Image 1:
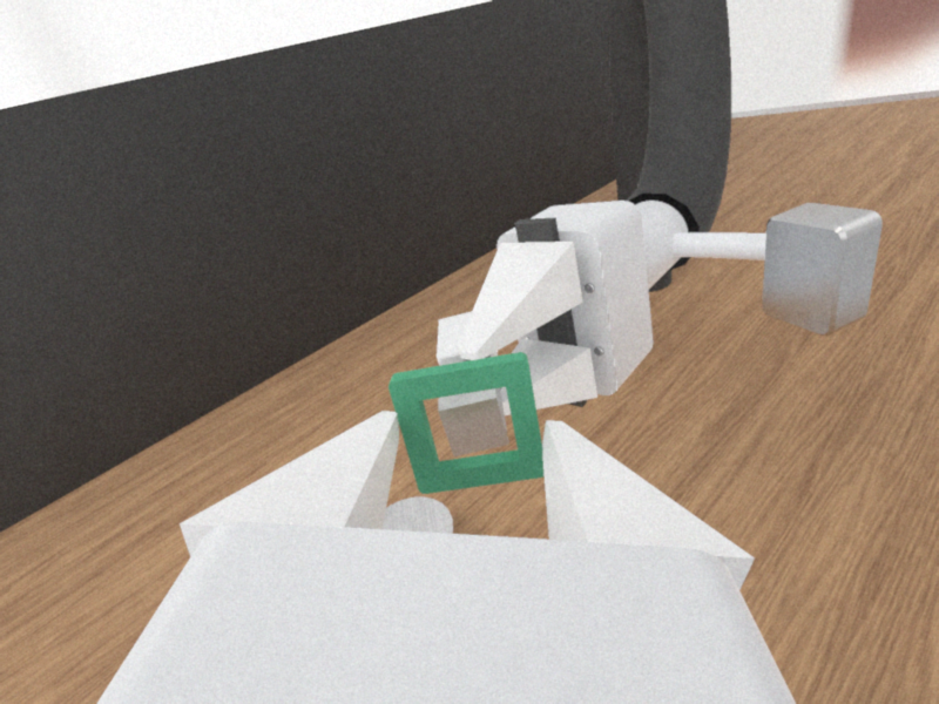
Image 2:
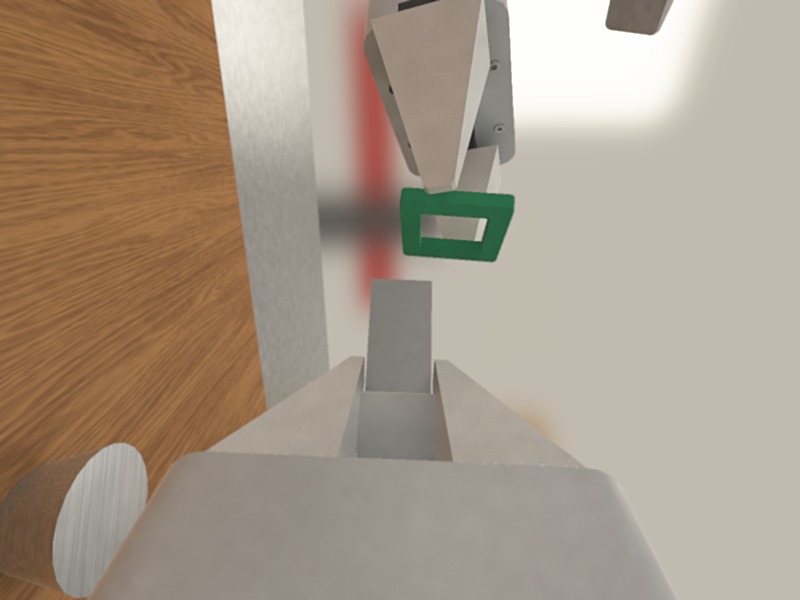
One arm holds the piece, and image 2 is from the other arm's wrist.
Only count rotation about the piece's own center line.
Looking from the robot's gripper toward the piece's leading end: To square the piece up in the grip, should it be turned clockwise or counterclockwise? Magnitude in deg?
clockwise, 14°

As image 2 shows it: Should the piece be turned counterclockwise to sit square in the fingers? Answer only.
yes
